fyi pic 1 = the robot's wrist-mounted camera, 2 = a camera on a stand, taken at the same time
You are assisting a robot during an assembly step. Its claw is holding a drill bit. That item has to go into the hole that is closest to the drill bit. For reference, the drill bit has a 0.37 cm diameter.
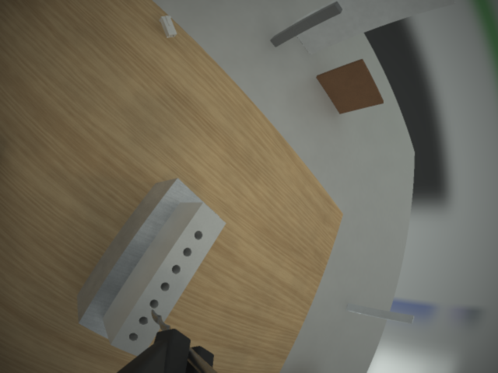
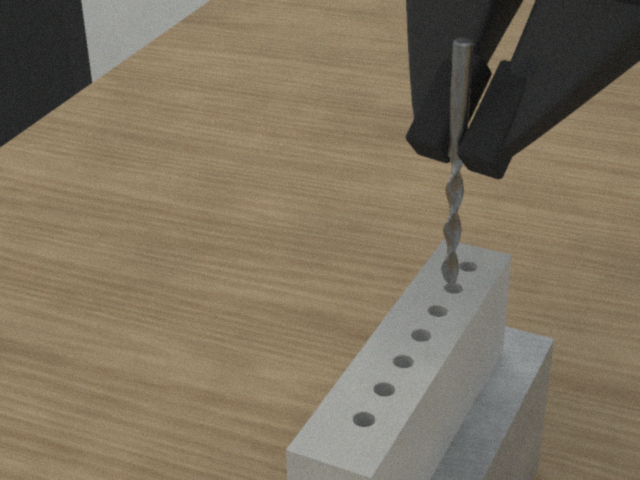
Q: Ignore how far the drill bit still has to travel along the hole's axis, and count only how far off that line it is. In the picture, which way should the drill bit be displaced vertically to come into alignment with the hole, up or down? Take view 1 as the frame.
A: Up
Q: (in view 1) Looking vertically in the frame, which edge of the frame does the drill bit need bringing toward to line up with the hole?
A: The top edge
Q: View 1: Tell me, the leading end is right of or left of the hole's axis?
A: left
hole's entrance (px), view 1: (154, 304)
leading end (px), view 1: (153, 313)
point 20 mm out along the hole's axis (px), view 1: (171, 323)
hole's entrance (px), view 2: (437, 310)
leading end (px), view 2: (449, 280)
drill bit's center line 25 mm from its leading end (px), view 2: (455, 175)
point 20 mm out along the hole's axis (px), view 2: (442, 230)
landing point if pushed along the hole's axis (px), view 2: (447, 305)
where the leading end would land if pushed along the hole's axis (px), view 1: (149, 307)
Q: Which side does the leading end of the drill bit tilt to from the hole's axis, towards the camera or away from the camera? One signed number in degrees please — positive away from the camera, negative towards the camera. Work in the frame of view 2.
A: 0.0
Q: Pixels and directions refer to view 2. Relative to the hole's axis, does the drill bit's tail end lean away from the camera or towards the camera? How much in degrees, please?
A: 0.0 deg
